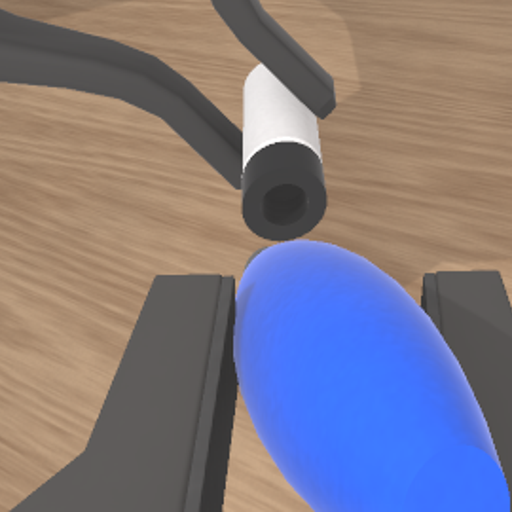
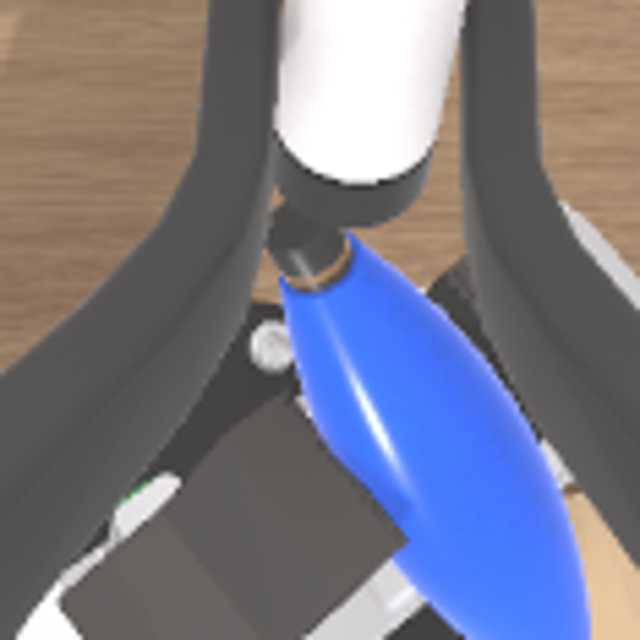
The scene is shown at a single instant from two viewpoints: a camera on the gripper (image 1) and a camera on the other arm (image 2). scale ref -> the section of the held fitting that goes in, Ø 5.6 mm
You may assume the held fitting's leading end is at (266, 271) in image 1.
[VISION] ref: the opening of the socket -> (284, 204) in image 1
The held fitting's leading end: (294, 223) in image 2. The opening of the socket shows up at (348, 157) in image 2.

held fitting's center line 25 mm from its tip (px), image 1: (313, 332)
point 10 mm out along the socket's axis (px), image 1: (288, 260)
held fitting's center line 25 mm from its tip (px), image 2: (416, 424)
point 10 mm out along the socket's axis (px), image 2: (337, 224)
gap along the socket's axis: 9.3 mm
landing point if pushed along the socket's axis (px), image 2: (303, 161)
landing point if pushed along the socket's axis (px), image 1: (264, 218)

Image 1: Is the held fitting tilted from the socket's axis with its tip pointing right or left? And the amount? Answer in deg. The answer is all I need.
10 deg left

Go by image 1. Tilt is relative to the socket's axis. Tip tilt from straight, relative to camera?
29° away from the camera.

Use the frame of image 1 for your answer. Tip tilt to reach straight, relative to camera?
29° toward the camera.

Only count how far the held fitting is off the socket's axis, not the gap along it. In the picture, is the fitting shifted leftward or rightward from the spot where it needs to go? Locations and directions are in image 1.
It's shifted leftward.

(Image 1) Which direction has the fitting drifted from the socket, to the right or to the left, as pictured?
It has drifted to the left.
